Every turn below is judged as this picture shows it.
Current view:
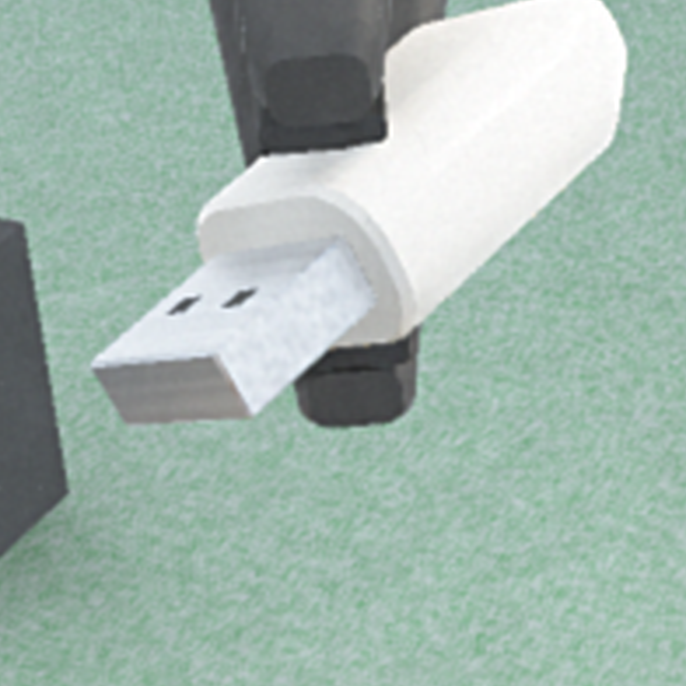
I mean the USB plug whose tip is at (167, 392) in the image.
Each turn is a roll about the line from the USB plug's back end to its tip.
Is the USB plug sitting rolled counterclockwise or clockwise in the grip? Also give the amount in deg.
Counterclockwise, 26°
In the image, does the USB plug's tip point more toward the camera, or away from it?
Toward
